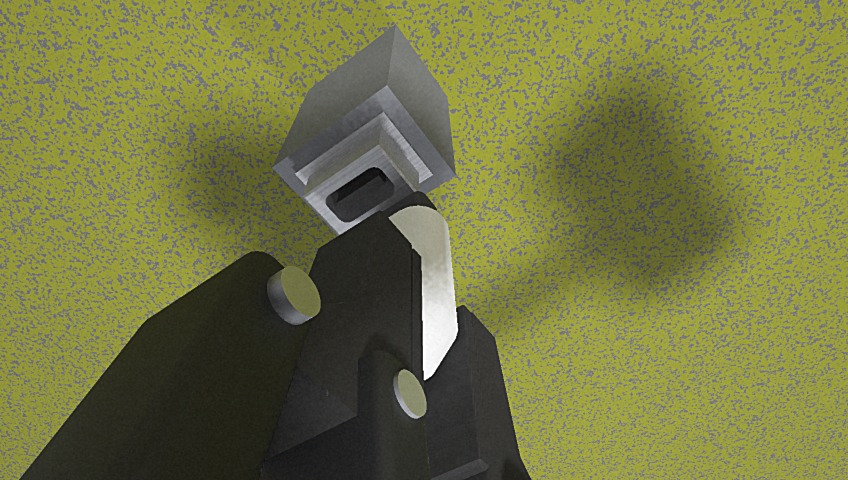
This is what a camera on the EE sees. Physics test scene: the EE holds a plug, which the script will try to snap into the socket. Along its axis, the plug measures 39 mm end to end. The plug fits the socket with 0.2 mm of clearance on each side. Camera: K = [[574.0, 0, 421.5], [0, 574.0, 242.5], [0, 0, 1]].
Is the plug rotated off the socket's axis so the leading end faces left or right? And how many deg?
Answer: Left, 1 degree
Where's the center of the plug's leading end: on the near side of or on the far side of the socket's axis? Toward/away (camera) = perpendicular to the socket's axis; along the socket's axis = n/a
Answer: Far side
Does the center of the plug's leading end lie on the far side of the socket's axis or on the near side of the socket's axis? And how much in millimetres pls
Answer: Far side, 3.4 mm
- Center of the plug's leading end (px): x=403, y=216
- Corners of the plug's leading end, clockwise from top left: x=365, y=221, x=420, y=187, x=440, y=212, x=387, y=244
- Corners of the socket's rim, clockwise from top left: x=321, y=200, x=376, y=163, x=399, y=191, x=345, y=225
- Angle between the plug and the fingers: 0 degrees
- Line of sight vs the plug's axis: 33 degrees
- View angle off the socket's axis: 30 degrees
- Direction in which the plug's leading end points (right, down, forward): [-0.01, -0.58, 0.82]
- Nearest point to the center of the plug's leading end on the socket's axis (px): x=360, y=196
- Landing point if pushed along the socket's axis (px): x=403, y=216
